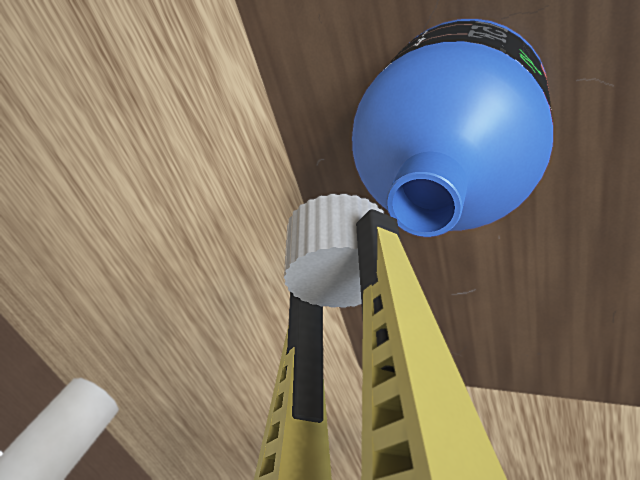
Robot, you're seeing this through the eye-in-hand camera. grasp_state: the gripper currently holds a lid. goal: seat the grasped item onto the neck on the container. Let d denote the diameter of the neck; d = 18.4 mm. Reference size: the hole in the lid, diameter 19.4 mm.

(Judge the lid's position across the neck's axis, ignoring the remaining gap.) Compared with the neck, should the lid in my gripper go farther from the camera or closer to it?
It should go closer to the camera.

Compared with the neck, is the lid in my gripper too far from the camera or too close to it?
It's too far from the camera.

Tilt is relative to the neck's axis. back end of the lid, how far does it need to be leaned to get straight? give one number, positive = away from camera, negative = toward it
-9°

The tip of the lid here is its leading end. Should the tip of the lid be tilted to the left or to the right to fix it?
The tip should be tilted to the right.

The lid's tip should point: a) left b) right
b

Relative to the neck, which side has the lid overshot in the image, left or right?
Left
